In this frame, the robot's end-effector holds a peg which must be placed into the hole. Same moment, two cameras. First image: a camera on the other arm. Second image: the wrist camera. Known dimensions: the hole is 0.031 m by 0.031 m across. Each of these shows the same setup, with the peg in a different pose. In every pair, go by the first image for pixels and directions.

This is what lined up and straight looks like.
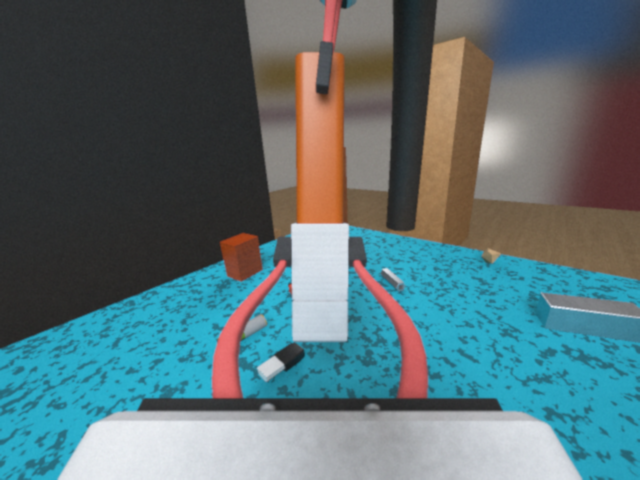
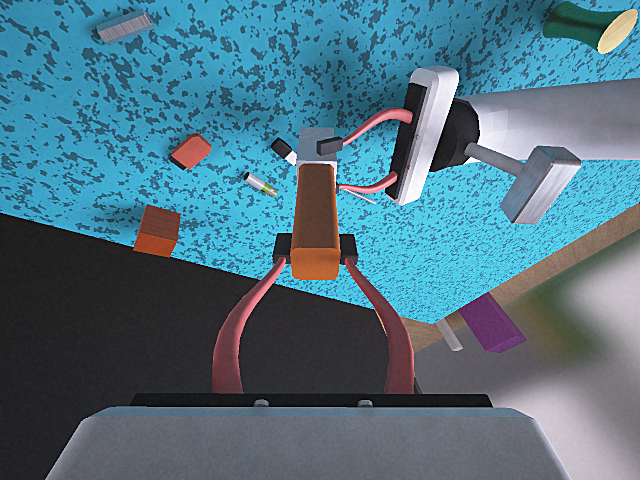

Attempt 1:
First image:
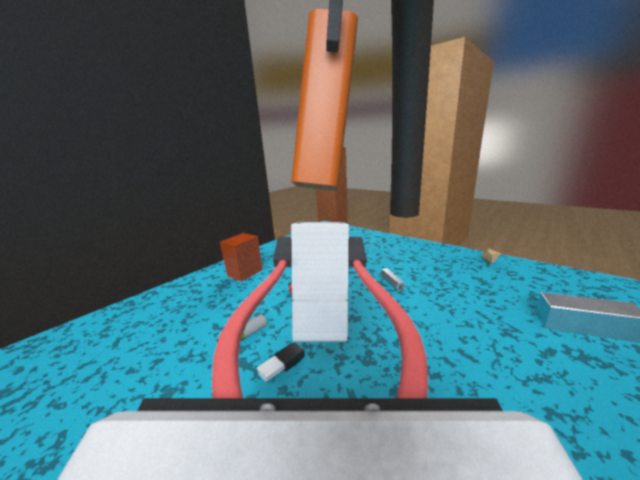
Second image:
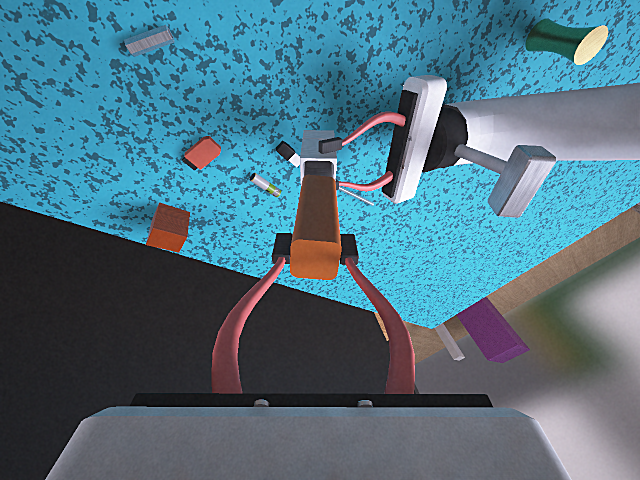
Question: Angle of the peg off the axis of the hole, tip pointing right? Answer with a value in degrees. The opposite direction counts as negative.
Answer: -7

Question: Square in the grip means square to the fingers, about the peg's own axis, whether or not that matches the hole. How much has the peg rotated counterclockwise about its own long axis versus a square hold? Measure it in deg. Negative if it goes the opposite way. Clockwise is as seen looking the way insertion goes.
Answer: -4

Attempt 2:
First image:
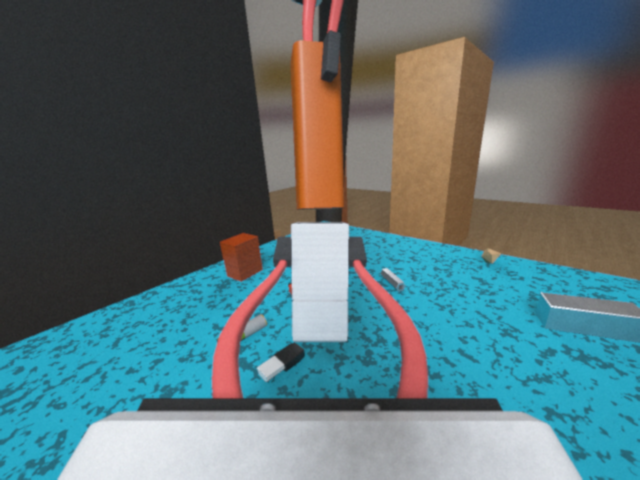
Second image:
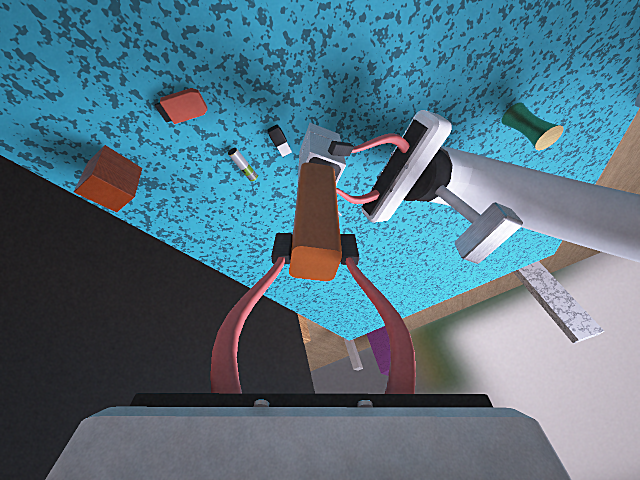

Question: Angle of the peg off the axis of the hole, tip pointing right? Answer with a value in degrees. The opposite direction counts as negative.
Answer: 2

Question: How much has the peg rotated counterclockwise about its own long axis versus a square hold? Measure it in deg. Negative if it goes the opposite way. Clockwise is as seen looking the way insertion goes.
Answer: -9

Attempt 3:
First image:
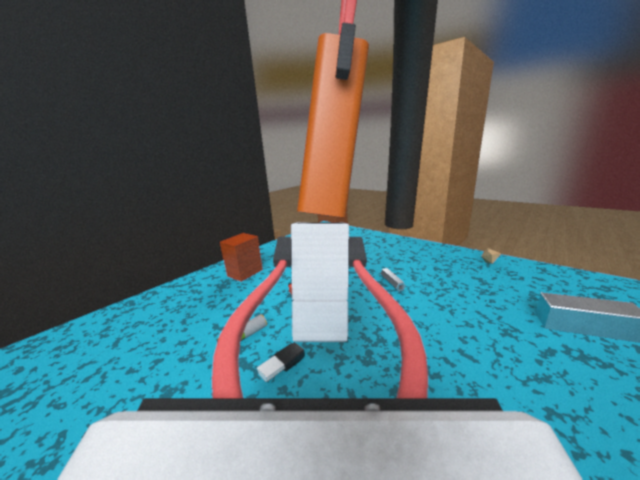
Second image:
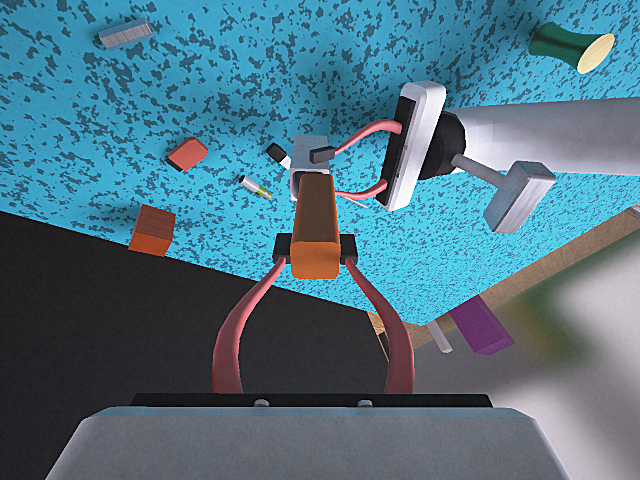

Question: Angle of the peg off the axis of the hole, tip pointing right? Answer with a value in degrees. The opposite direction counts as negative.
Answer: -7

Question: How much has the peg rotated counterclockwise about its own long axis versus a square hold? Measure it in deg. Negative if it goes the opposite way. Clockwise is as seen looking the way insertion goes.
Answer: 0

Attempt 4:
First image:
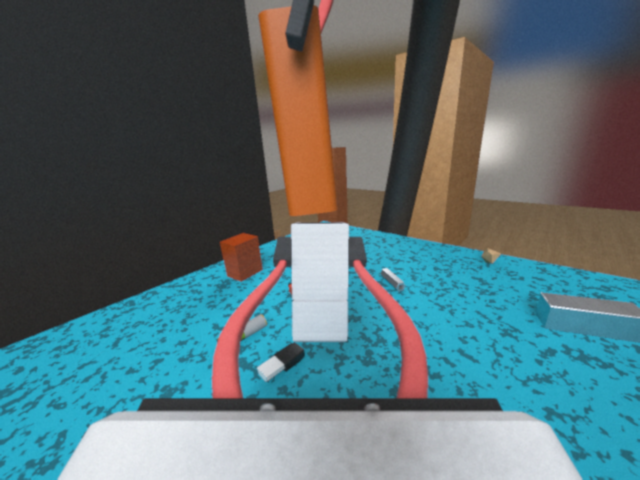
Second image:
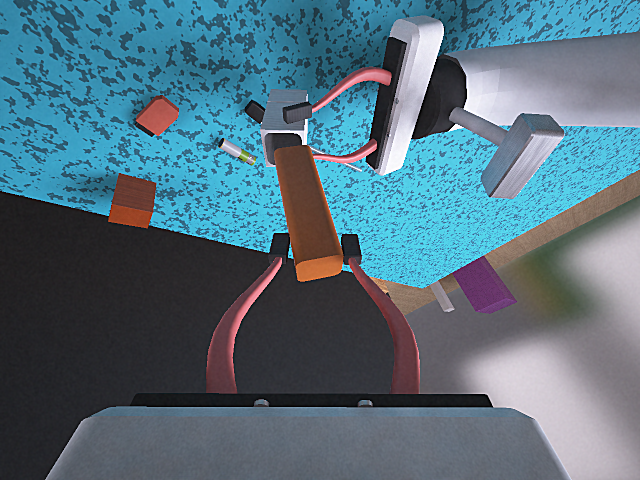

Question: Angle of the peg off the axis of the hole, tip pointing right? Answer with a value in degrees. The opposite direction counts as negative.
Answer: 7

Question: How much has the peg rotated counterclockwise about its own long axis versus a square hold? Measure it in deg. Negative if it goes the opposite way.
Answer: 0
